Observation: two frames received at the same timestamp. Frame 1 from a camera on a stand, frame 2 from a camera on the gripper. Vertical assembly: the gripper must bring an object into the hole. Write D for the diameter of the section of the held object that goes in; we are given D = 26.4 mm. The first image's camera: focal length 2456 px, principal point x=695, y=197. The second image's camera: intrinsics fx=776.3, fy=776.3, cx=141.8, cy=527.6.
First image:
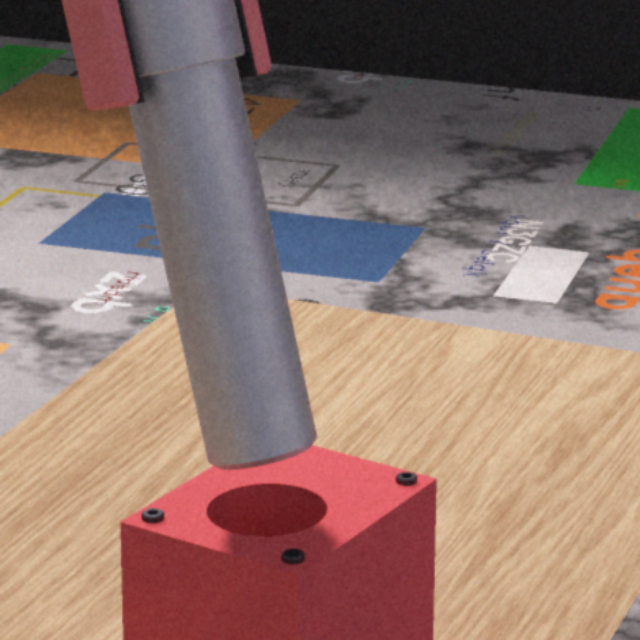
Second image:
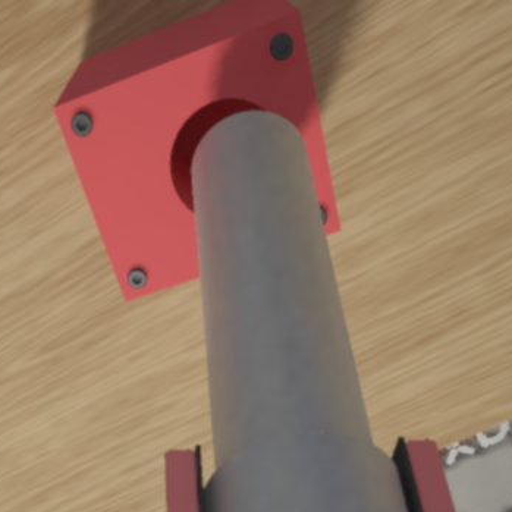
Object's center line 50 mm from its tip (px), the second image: x=270, y=309
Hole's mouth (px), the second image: x=227, y=163
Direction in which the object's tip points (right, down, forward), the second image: [-0.01, -0.83, 0.56]
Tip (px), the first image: x=264, y=455
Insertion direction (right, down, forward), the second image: [0.02, -0.62, 0.79]
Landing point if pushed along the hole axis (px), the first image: x=264, y=518
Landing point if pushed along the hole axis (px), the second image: x=242, y=146
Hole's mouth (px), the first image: x=267, y=509
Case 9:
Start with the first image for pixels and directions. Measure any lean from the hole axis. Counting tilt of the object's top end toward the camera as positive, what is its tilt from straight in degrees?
-14°
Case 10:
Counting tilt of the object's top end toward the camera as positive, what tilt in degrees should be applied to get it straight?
14°
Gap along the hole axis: 17 mm
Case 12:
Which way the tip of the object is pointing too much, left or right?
It points too much to the right.
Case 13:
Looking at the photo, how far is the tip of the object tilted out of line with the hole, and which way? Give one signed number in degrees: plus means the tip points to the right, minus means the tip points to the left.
12°
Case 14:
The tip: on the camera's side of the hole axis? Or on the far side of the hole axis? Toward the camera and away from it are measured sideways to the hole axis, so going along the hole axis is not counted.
Camera's side
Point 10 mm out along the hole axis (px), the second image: x=230, y=173
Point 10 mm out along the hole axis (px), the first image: x=267, y=471
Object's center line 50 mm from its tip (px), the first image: x=219, y=252
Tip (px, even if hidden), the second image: x=248, y=163
